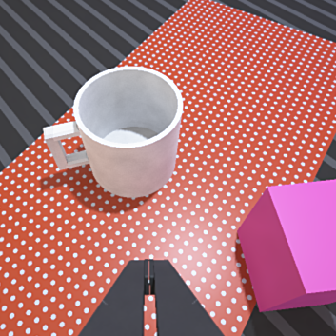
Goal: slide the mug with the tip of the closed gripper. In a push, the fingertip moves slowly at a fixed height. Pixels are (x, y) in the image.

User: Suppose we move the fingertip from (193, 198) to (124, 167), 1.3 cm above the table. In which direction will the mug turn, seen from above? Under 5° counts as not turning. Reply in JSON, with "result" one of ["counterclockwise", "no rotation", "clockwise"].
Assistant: {"result": "clockwise"}
